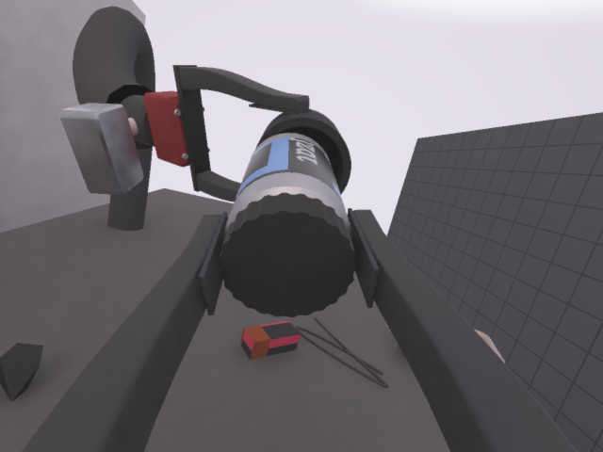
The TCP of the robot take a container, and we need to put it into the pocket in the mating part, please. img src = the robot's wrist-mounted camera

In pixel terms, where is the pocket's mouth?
(301, 169)
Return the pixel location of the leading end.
(289, 174)
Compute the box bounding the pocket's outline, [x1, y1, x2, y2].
[260, 126, 343, 206]
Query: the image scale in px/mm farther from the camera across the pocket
1.6
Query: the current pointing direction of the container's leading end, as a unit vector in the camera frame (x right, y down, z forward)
[-0.03, -0.53, 0.85]
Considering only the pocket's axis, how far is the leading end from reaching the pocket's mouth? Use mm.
7.5 mm
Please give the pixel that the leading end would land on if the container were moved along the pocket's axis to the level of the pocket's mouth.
(290, 169)
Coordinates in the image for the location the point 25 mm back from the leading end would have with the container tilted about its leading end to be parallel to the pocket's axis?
(288, 190)
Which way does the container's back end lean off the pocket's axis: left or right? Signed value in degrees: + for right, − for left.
1
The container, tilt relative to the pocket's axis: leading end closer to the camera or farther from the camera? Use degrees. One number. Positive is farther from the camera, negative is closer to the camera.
-3
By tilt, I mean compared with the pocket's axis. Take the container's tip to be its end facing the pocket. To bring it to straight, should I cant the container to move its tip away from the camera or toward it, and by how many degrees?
Tip away from the camera, 3°
